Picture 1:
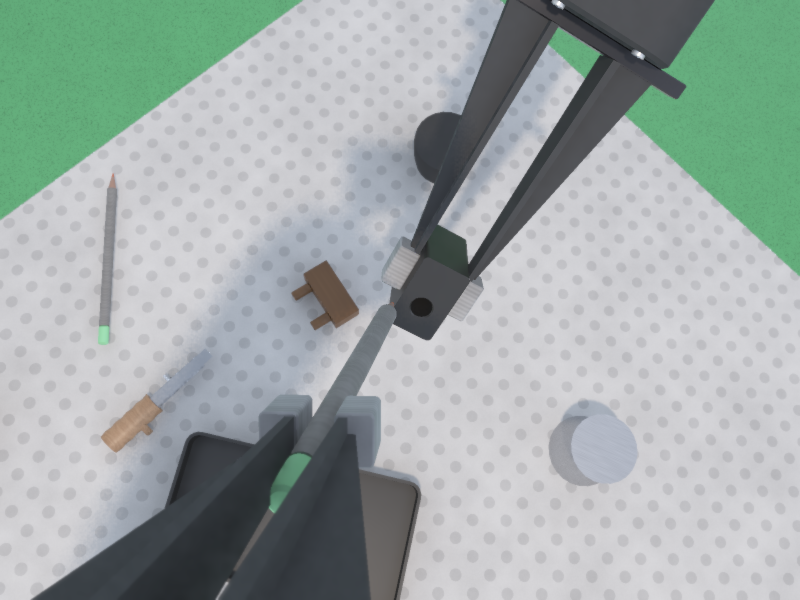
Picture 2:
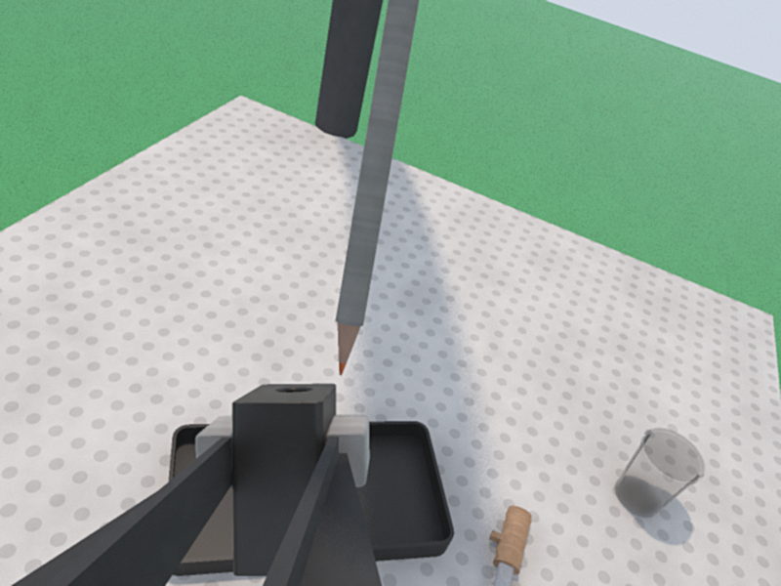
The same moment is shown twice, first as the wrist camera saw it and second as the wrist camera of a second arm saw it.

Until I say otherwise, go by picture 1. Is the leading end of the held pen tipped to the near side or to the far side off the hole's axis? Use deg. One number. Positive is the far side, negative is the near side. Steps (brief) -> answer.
Leading end at (392, 303)
50 mm back along its center line: (370, 343)
If it were straight, that would be at (383, 372)
The difference has a component of 24.8 px to the near side
At about 2.39 px/mm, that's 24.8 / 2.39 = 10.4 mm
Its tail end leans asin(10.4 / 50) = 12° that way, so its leading end points to the far side
Answer: 12

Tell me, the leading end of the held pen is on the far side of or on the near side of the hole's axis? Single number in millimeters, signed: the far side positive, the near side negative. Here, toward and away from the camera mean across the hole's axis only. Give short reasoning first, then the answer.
Picture 1: leading end at (392, 303), hole at (421, 308)
Picture 2: leading end at (340, 375), hole at (294, 389)
Let g be the gap along the axis, d the offset away from picture 1's camera, and s the offset to the right in picture 1
s ≈ -12.1 mm
In picture 1 it looks -1.5 mm out along the axis: 0.49 g + 0.87 d + 0.04 s = -1.5
In picture 2 it looks 3.5 mm out along the axis: 0.99 g + 0.12 d - 0.03 s = 3.5
Solving: g = 3.6 mm, d = -3.2 mm
Answer: -3.2

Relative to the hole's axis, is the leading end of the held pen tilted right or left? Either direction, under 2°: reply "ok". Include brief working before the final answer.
Leading end at (392, 303)
50 mm back along its center line: (370, 343)
If it were straight, that would be at (383, 372)
The difference has a component of 15.7 px left
At about 2.88 px/mm, that's 15.7 / 2.88 = 5.5 mm
Its tail end leans asin(5.5 / 50) = 6° that way, so its leading end points right
Answer: right

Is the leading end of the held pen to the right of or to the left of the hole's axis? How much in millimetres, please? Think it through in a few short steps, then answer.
Leading end at (392, 303), hole at (421, 308)
Gap along the axis ≈ 3.6 mm
Pushed straight in, it lands at (393, 298)
Its miss has a component of 28.6 px left
Scale that way ≈ 2.37 px/mm
Offset = 28.6 / 2.37 = 12.1 mm
Answer: left, 12.1 mm
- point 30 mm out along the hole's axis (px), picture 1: (419, 346)
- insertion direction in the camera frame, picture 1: [0.05, -0.48, 0.87]
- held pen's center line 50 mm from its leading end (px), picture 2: (371, 190)
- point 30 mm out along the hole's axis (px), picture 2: (293, 277)
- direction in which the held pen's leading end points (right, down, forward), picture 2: [-0.17, 0.98, 0.13]
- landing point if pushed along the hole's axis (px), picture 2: (340, 388)

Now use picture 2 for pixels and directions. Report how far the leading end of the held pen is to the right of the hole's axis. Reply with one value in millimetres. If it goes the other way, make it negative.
12.5

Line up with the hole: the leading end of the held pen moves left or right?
left

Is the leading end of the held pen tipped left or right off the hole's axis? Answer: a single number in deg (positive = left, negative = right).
10

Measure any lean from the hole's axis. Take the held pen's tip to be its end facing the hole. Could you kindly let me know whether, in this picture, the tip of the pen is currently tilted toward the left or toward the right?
The tip is tilted toward the left.
